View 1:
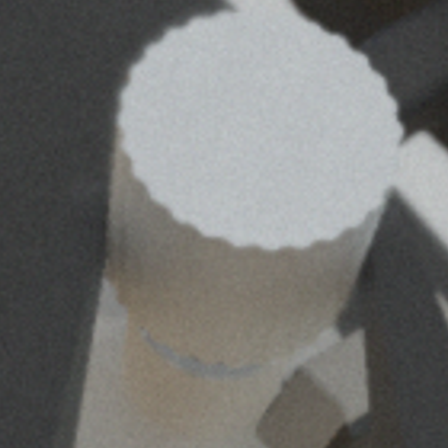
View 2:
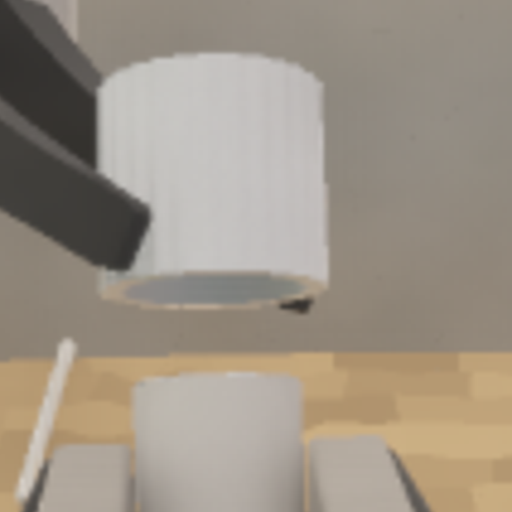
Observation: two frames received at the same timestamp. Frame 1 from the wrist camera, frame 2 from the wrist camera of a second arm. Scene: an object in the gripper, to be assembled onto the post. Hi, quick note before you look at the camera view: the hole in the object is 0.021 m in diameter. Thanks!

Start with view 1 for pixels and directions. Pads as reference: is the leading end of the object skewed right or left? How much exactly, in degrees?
Left, 4°

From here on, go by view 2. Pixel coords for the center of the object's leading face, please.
(214, 290)

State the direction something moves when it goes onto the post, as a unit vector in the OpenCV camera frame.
[0.03, 1.00, 0.02]

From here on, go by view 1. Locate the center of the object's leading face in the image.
(230, 254)

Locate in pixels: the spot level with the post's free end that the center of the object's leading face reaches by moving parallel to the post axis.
(218, 300)

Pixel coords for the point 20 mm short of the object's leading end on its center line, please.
(256, 149)

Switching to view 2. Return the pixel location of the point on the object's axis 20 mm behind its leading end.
(210, 124)

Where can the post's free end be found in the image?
(216, 381)

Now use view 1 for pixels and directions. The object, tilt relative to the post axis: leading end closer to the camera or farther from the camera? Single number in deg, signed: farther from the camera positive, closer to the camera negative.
0

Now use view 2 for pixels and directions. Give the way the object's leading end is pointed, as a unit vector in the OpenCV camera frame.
[0.03, 1.00, 0.03]

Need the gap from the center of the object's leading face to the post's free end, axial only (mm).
10.4 mm

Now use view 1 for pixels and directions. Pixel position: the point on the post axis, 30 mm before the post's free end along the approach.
(256, 152)

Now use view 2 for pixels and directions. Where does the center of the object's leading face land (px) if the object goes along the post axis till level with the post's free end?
(216, 381)

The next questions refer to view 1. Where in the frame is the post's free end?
(218, 300)
